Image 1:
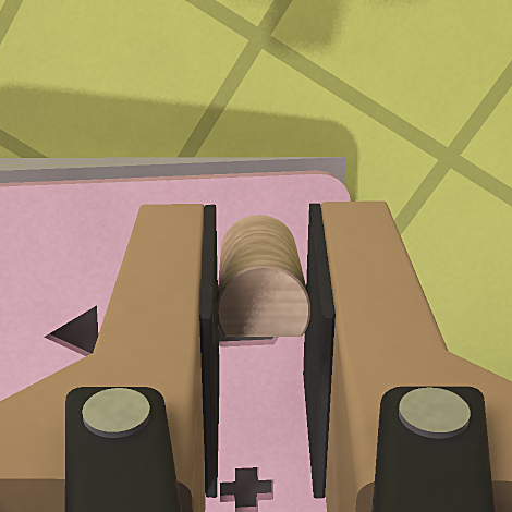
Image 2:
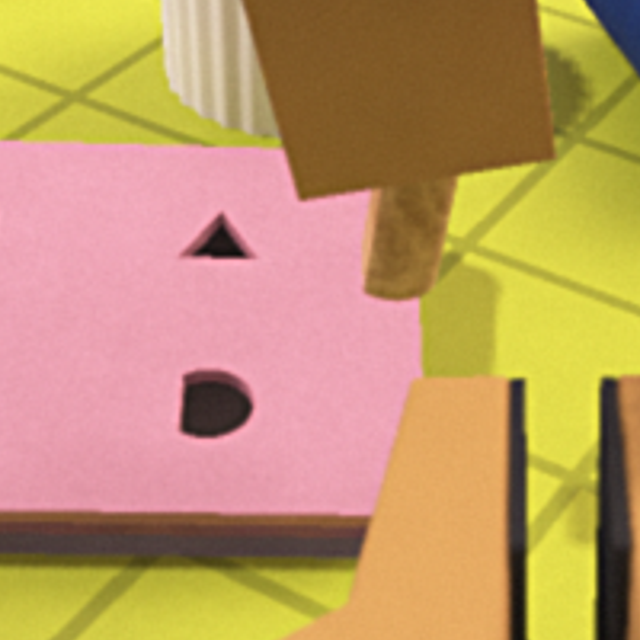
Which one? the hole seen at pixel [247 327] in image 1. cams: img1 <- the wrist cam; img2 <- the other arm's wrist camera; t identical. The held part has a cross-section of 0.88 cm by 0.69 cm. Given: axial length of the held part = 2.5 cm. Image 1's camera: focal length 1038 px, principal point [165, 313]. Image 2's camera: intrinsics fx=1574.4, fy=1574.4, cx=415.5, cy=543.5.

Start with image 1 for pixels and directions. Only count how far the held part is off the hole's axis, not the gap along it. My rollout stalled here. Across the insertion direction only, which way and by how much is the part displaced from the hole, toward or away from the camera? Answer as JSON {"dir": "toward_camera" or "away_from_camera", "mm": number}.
{"dir": "toward_camera", "mm": 16.9}

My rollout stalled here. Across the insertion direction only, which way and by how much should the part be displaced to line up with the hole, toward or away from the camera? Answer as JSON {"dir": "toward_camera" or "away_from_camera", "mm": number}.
{"dir": "away_from_camera", "mm": 16.9}

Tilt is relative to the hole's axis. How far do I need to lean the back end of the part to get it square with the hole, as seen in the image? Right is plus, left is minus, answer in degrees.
4.1°

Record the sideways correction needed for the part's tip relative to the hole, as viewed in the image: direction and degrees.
Left, 4.1°

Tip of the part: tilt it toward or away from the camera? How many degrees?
Toward, 8.3°

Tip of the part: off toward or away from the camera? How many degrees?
Away, 8.3°

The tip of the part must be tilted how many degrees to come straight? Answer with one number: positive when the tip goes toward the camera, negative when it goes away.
+8.3°
